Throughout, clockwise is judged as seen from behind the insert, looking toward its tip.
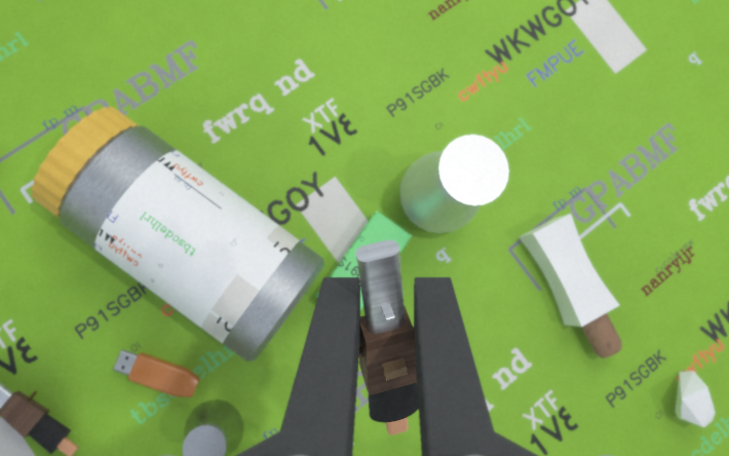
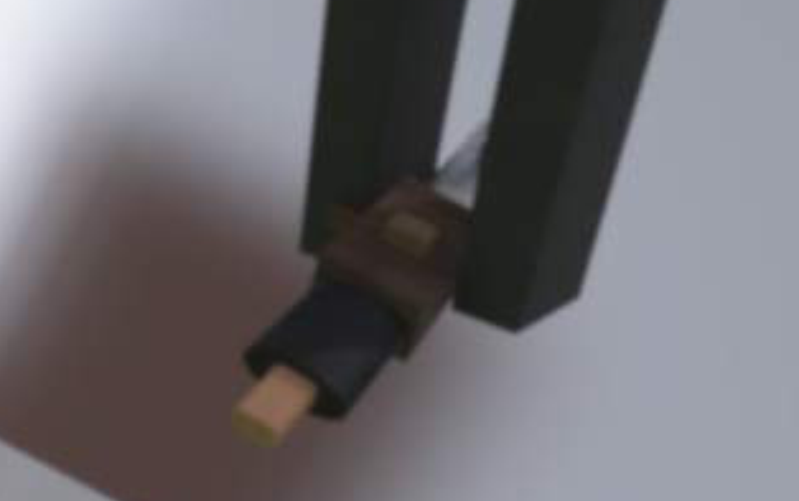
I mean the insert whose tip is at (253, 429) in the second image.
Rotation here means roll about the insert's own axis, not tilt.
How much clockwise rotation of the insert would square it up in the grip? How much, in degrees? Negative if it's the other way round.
15
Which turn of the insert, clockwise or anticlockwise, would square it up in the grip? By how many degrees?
15° clockwise
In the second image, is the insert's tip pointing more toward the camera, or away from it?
Toward
